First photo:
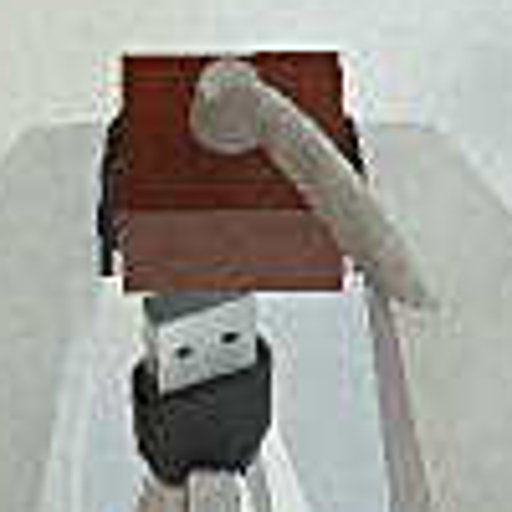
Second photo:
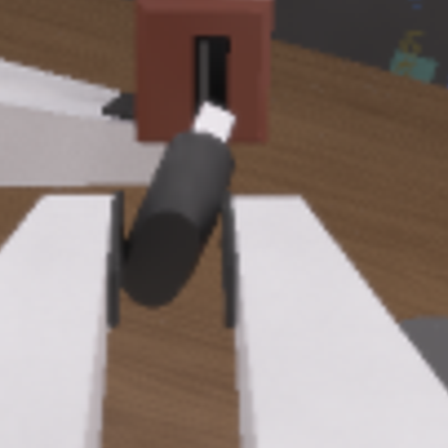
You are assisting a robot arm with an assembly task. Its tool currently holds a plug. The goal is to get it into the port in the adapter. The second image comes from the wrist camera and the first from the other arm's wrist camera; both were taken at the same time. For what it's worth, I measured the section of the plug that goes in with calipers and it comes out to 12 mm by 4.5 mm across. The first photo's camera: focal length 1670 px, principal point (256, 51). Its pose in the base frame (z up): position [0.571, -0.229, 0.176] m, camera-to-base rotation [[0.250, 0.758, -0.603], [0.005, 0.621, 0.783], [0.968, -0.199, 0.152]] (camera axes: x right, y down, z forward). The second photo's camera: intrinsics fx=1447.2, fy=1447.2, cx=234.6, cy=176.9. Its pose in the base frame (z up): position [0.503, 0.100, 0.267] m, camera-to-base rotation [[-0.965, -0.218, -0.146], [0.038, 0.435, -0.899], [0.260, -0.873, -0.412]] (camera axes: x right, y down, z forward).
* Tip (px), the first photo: (199, 296)
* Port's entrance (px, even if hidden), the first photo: (230, 212)
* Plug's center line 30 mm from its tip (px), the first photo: (205, 457)
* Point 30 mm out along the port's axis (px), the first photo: (232, 353)
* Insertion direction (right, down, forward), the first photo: [0.01, -0.62, -0.78]
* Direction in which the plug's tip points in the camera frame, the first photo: [0.00, -0.75, -0.66]
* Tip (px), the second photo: (202, 147)
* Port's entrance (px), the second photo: (210, 77)
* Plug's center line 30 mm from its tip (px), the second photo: (160, 259)
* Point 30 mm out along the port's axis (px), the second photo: (215, 175)
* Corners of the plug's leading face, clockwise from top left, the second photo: (203, 101), (236, 115), (201, 191), (169, 177)
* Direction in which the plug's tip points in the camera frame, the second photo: [0.14, -0.43, 0.89]
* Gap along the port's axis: 15 mm
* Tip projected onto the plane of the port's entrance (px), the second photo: (200, 101)
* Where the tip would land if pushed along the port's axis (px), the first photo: (196, 223)

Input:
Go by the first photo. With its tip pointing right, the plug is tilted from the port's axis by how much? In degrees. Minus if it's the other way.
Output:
0

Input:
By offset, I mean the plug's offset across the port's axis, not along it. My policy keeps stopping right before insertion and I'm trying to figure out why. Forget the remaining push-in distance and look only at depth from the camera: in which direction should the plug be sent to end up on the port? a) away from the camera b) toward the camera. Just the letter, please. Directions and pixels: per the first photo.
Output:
a

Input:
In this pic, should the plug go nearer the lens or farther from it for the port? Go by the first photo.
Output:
Farther

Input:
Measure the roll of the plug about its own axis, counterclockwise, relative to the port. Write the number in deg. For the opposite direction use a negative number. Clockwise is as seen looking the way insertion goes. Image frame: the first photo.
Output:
-21

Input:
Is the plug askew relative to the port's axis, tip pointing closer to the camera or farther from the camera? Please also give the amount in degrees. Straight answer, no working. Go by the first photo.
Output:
Farther, 10°

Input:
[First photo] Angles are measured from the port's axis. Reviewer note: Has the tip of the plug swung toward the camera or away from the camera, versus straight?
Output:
The tip has swung 10° away from the camera.

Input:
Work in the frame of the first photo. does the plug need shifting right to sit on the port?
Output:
yes

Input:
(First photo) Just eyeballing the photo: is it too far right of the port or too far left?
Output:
It's too far left.

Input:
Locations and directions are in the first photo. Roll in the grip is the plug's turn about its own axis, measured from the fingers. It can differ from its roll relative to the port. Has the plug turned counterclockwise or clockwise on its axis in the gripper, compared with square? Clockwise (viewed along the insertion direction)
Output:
Clockwise

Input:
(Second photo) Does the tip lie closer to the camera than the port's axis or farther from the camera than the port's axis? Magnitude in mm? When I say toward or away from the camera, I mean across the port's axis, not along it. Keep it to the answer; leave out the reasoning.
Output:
Farther, 3 mm

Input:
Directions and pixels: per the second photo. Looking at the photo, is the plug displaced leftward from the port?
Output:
Yes

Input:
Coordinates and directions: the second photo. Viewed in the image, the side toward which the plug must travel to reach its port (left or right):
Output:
Right
